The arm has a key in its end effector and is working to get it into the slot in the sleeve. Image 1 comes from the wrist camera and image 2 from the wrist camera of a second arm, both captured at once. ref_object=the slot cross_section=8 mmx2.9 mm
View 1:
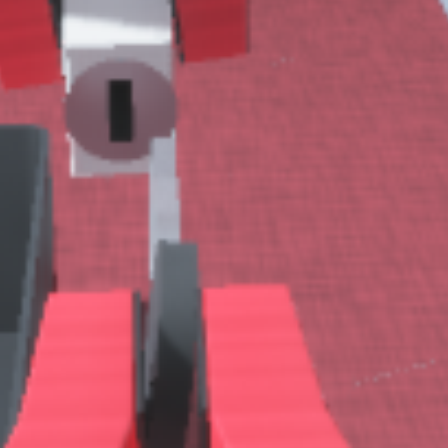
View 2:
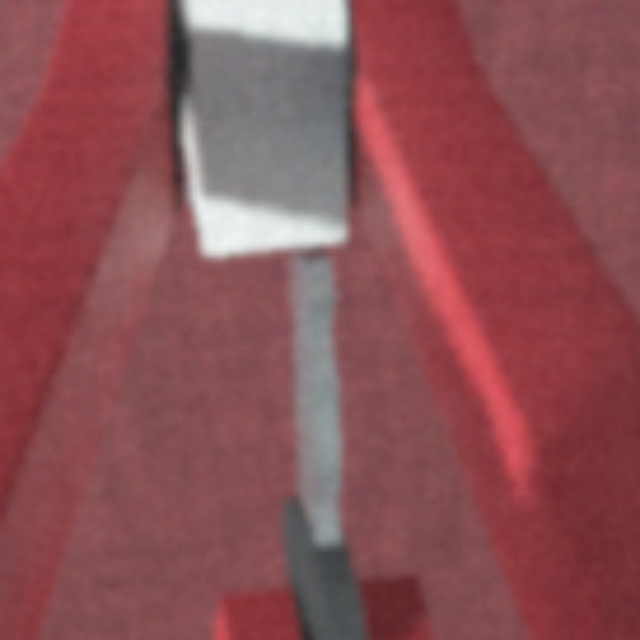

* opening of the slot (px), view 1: (120, 110)
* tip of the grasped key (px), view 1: (162, 151)
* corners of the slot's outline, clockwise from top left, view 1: (106, 80), (131, 79), (134, 140), (109, 141)
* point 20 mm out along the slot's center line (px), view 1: (121, 200)
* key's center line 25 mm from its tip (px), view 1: (165, 255)
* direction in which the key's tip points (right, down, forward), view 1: [0.03, -0.52, 0.85]
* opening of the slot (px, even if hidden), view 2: (262, 188)
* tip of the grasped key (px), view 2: (313, 253)
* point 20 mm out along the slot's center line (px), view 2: (268, 350)
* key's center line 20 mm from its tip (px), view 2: (318, 417)
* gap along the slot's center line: 8.8 mm
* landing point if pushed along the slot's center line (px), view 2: (311, 179)
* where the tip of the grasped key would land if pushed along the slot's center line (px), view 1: (160, 113)

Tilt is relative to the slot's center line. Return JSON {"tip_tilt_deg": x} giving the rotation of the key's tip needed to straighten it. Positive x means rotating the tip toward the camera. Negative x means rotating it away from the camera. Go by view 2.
{"tip_tilt_deg": 5}

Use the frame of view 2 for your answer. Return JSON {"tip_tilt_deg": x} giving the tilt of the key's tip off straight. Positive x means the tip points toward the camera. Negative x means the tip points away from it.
{"tip_tilt_deg": -5}

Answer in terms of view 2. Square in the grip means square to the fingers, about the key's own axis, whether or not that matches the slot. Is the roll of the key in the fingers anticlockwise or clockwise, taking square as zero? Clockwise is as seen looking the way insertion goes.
clockwise

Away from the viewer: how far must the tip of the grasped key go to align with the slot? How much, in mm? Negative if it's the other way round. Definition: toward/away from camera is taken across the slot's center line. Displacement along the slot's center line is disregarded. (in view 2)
-1.1

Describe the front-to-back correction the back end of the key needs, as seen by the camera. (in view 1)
Leaning away from the camera

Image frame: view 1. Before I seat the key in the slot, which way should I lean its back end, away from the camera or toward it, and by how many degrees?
Away from the camera, by 5 degrees.
